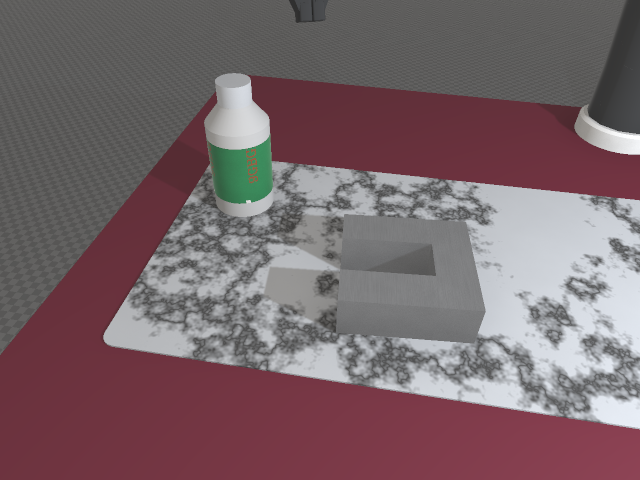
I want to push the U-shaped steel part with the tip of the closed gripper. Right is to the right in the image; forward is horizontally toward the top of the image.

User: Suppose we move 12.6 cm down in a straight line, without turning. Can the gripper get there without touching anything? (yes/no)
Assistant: no
